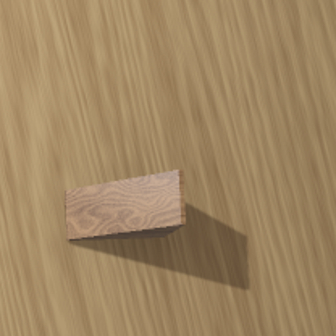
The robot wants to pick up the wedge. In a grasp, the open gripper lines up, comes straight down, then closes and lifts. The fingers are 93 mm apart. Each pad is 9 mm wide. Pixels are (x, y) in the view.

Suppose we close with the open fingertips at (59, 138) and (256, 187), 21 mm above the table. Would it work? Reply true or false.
false
